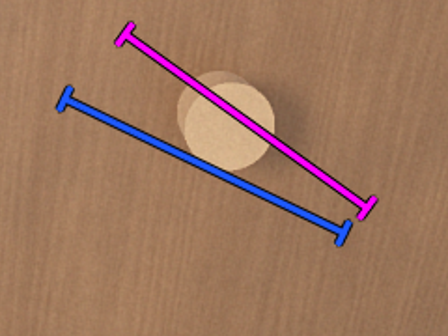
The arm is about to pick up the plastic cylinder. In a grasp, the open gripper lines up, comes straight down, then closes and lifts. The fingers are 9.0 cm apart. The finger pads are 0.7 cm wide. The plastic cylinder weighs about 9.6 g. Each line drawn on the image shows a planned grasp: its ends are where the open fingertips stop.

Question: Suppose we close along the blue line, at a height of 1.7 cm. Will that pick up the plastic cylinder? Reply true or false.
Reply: false
